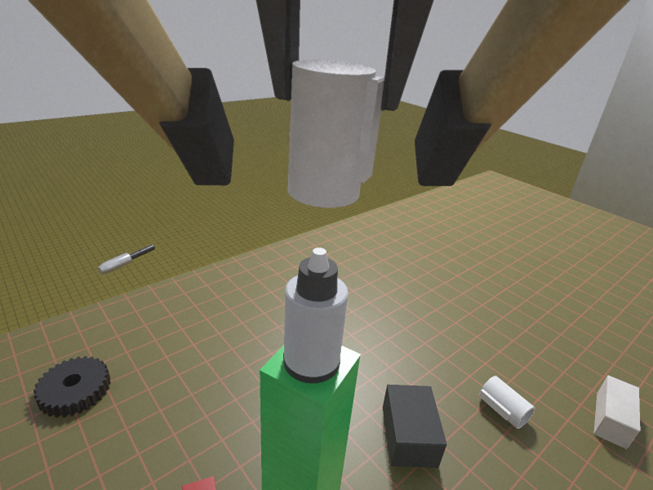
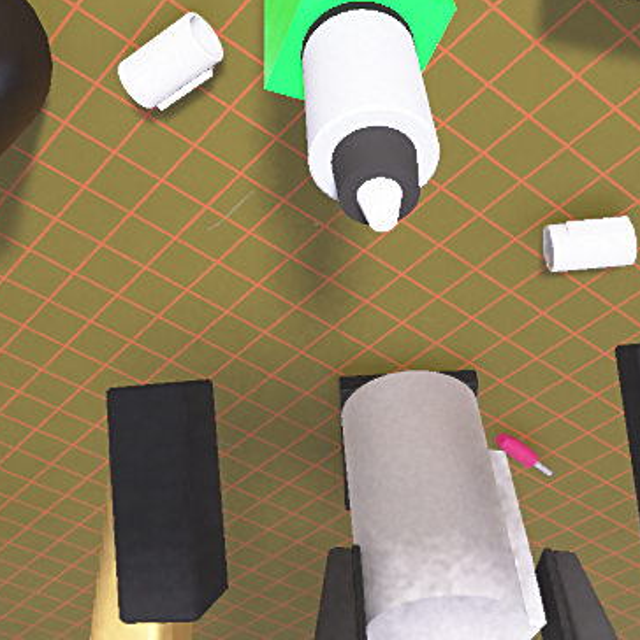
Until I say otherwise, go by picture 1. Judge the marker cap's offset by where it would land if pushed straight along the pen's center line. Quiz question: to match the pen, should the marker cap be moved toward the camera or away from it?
Away from it
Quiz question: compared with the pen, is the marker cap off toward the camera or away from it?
Toward it
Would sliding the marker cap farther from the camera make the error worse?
No
